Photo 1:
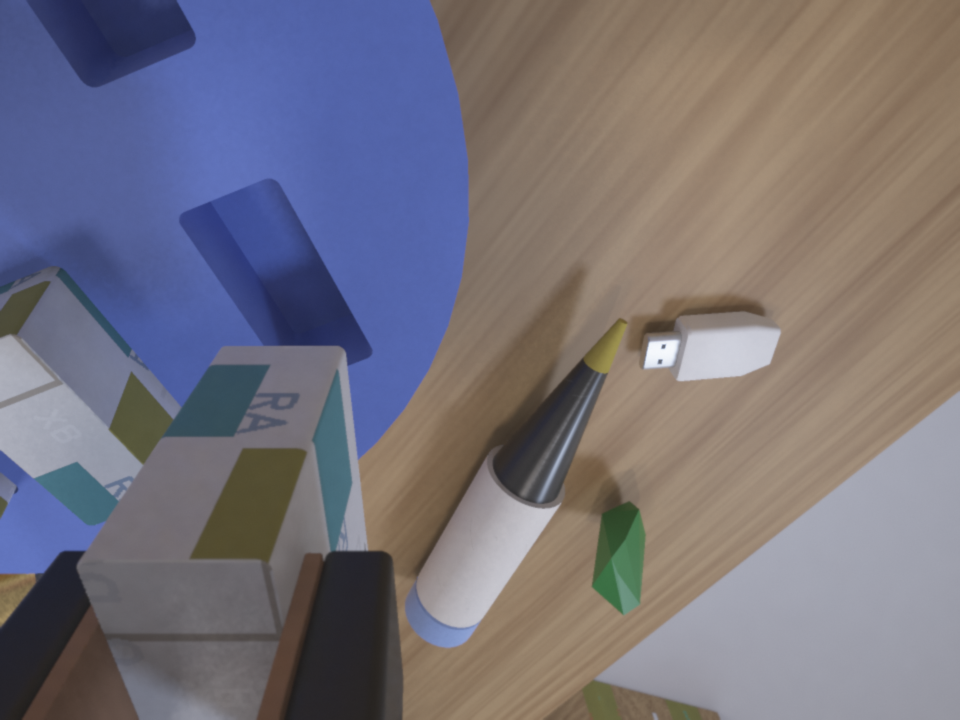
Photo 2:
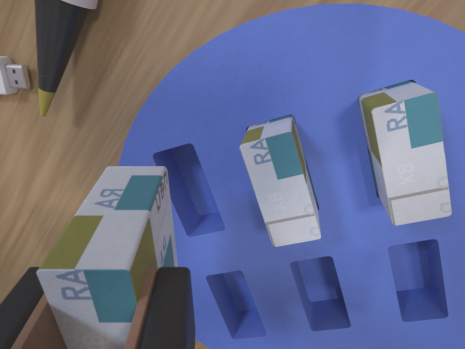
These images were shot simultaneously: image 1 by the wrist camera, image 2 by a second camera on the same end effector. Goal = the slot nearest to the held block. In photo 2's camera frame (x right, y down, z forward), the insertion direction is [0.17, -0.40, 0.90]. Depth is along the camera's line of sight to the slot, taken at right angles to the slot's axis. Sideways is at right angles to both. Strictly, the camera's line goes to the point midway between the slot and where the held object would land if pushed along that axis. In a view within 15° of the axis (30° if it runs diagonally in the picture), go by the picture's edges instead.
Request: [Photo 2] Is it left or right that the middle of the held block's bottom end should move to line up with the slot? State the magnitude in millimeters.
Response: right, 5.2 mm
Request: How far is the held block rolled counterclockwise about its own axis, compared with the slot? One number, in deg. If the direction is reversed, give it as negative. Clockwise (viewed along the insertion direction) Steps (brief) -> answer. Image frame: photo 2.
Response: Across its leading end, its midline runs from (117, 222) to (173, 222)
Matched to the slot, that would run from (120, 229) to (170, 214)
So it's rolled about 19° clockwise
Final answer: -19
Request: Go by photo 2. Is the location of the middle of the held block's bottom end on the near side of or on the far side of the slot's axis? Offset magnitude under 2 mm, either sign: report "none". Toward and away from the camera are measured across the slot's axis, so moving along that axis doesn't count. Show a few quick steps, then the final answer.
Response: Photo 2: leading end at (145, 222), slot at (189, 193)
Photo 1: leading end at (300, 460), slot at (284, 292)
Let g be the gap along the axis, d the offset away from photo 2's camera, and s the offset to the right in photo 2
s ≈ -5.2 mm
In photo 2 it looks 10.9 mm out along the axis: 0.53 g + 0.85 d + 0.04 s = 10.9
In photo 1 it looks 18.3 mm out along the axis: 0.51 g - 0.81 d - 0.29 s = 18.3
Solving: g = 27.0 mm, d = -3.7 mm
Final answer: near side
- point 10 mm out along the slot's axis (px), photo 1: (279, 332)
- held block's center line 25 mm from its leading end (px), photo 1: (230, 657)
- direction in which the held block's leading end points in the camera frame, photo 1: [0.00, -0.50, 0.86]
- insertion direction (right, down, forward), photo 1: [-0.17, -0.59, 0.79]
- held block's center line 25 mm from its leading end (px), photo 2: (111, 317)
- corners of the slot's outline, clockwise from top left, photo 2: (151, 153), (192, 142), (226, 229), (187, 237)
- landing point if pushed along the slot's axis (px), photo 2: (181, 175)
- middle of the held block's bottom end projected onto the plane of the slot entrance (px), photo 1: (307, 326)
